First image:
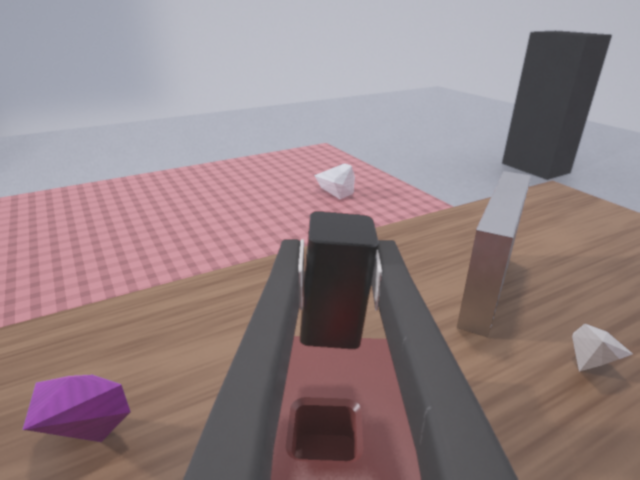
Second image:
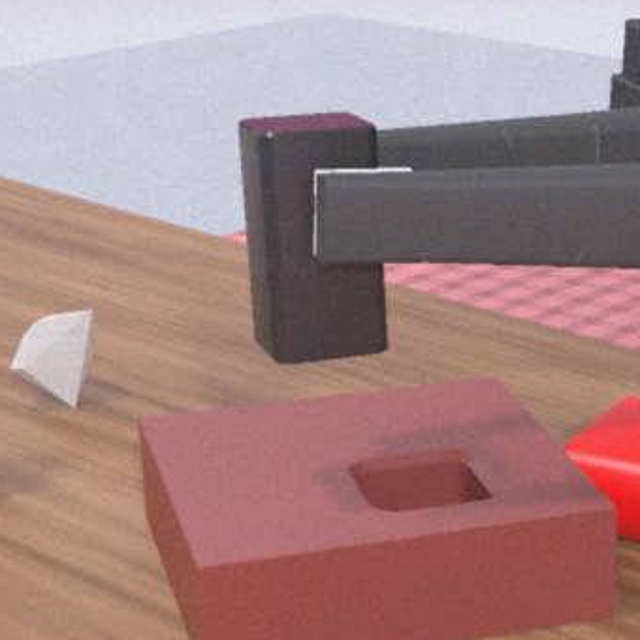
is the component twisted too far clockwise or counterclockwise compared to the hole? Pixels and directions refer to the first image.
counterclockwise
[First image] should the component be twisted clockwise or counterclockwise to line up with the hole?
clockwise
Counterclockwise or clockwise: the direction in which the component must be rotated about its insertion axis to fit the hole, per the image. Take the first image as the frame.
clockwise
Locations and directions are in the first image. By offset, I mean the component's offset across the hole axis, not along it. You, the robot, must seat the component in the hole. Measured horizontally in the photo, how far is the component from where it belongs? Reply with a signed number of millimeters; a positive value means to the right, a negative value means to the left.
+0.9 mm
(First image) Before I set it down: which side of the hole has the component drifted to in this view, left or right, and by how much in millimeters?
Right, 0.9 millimeters
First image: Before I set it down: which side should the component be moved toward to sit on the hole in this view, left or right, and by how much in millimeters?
Left, 0.9 millimeters
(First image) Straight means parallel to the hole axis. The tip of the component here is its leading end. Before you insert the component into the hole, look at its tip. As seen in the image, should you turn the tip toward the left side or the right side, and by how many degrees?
The right side, 5 degrees
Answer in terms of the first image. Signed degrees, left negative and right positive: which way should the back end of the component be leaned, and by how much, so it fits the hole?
-5°
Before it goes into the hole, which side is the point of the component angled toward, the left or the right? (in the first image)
It's angled toward the left.
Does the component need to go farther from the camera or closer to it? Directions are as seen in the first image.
Closer to the camera, by 17.7 mm.
